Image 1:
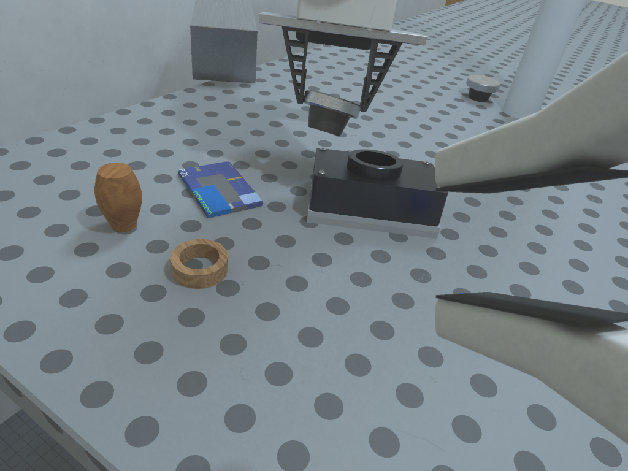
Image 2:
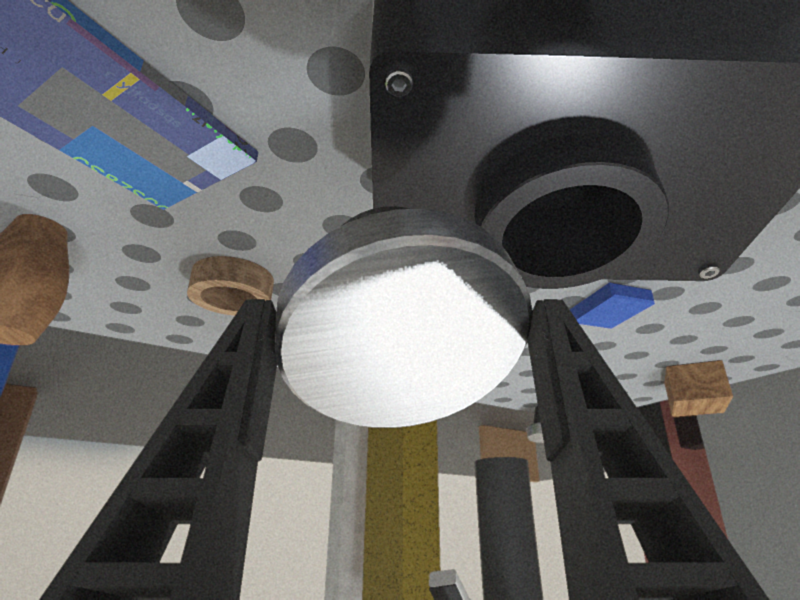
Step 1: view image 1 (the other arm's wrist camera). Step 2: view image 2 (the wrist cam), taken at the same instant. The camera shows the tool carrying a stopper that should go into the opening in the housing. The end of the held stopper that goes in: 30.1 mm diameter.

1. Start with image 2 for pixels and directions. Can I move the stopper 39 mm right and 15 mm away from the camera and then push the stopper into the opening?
No. Tilt the stopper's rear end 13° left and 13° away from the camera, pivoting on its leading end. Then make that move, and slide it straight in.
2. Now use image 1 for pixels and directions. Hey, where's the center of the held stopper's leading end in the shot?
(323, 131)
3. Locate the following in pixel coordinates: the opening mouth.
(376, 158)
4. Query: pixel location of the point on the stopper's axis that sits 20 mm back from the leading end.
(331, 104)
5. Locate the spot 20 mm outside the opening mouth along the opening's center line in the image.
(381, 132)
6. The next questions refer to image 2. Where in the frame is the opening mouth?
(570, 236)
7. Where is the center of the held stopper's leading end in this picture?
(386, 261)
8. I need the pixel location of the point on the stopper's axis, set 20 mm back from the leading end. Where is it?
(404, 329)
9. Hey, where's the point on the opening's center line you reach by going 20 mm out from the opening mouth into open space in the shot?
(588, 309)
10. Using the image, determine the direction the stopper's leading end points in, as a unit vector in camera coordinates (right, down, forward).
[-0.17, -0.63, 0.76]
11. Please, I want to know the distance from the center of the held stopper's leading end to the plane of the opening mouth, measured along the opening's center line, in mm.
13 mm
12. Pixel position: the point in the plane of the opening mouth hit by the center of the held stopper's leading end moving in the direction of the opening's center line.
(388, 213)
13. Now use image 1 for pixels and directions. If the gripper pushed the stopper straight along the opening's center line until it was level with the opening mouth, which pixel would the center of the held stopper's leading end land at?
(321, 148)
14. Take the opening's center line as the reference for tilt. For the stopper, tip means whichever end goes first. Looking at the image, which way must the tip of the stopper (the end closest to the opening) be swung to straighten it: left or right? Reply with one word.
right
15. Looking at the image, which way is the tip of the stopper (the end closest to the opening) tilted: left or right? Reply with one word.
left
